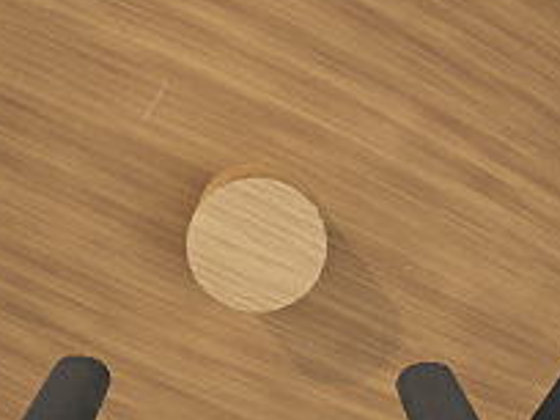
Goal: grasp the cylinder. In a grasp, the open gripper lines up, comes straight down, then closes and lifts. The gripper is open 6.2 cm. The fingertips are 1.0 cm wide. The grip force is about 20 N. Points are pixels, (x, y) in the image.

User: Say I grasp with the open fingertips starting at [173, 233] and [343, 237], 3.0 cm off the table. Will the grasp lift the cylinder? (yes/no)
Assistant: yes
